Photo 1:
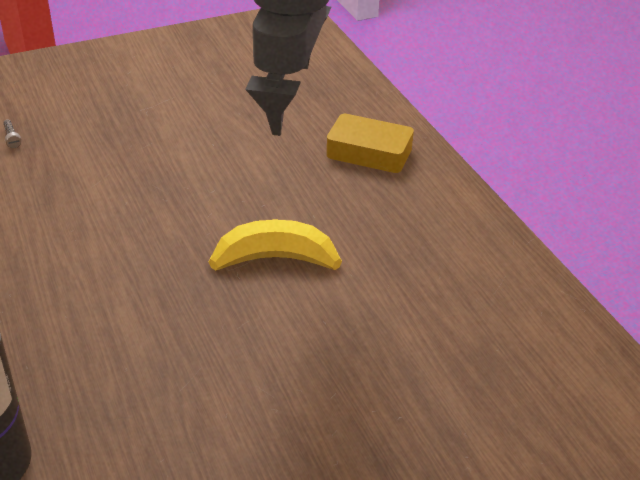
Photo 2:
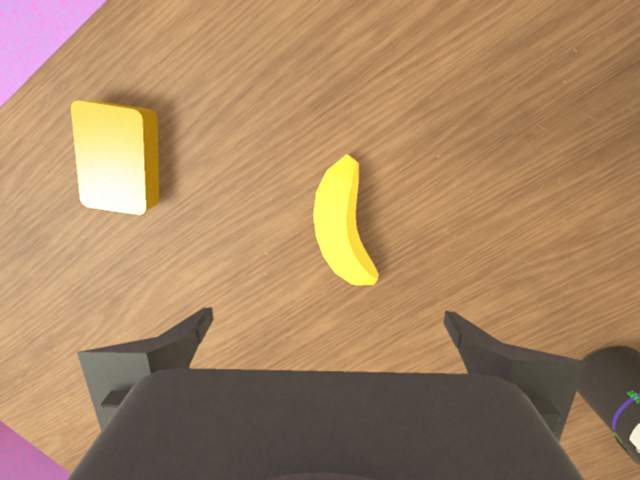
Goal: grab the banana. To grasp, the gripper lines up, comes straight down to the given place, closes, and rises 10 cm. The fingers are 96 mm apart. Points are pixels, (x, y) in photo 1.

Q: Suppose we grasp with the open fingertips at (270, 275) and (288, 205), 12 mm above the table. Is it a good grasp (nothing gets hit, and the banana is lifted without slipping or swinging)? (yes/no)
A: yes
